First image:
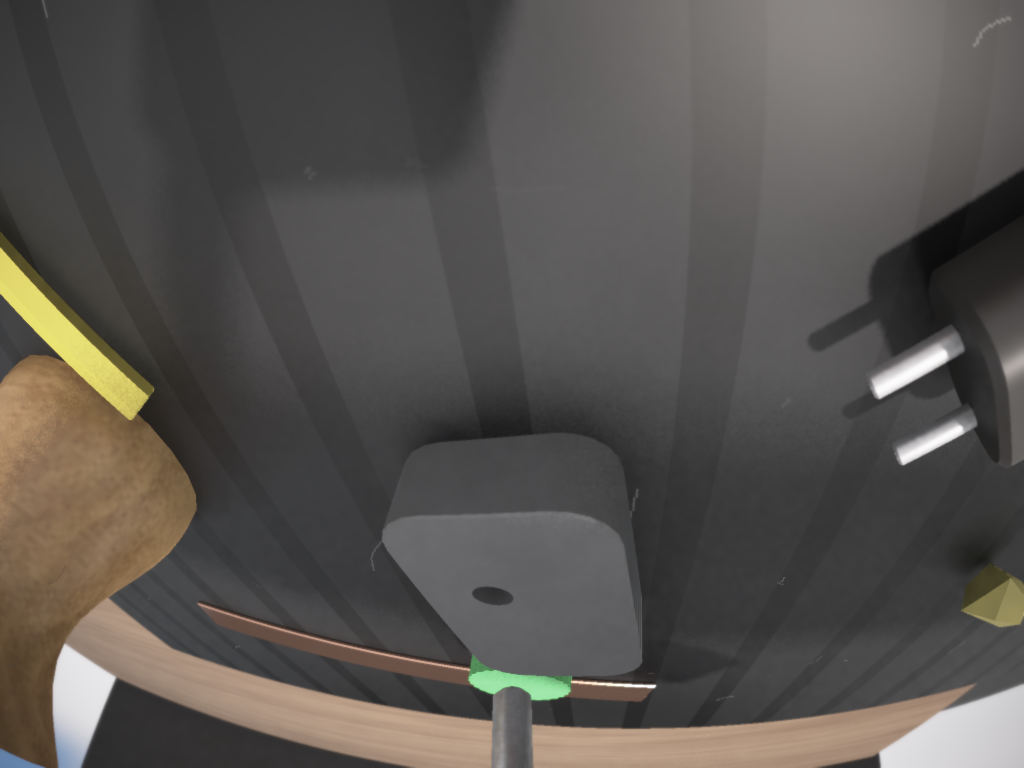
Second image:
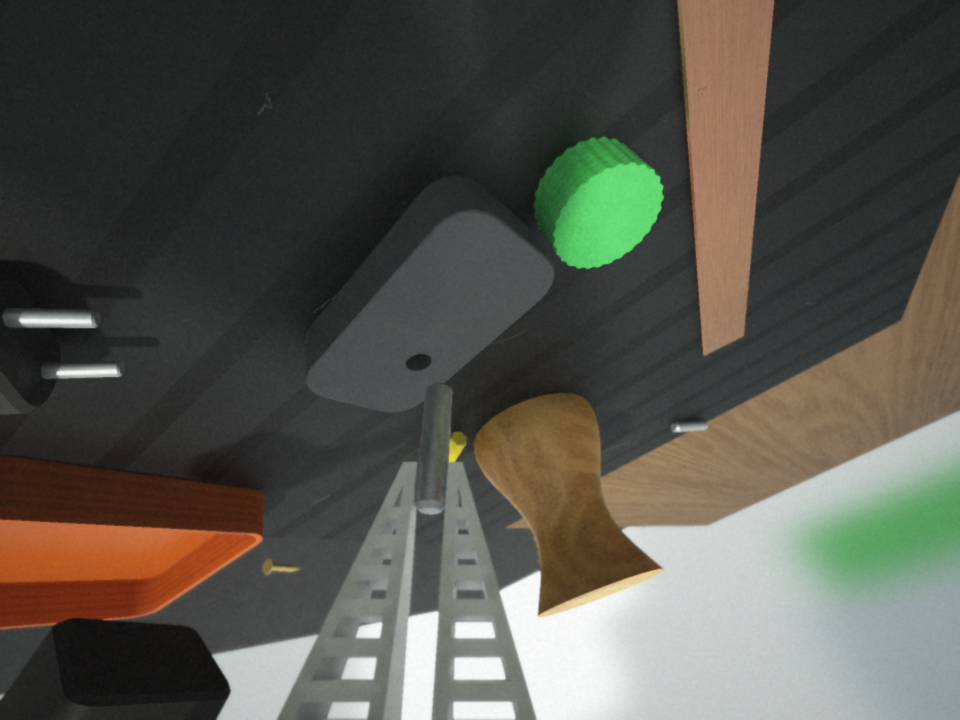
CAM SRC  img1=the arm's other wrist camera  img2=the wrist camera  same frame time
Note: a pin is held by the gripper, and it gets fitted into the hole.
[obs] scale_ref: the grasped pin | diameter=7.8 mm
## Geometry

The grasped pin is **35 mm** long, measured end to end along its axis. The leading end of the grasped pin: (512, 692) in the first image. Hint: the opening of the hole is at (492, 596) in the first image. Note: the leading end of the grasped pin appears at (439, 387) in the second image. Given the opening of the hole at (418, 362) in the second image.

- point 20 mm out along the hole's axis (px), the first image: (477, 684)
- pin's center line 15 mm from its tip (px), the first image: (512, 755)
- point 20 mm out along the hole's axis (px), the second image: (430, 412)
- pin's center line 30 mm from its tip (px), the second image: (431, 489)
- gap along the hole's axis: 1.8 cm
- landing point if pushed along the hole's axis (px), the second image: (426, 341)
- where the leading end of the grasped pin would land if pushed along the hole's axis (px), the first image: (522, 615)
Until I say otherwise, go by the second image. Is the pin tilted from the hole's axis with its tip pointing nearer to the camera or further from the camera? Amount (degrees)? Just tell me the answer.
0°
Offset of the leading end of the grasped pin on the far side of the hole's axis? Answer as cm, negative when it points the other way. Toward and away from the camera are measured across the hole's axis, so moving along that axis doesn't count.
-0.9
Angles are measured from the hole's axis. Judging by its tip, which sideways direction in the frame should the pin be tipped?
Left
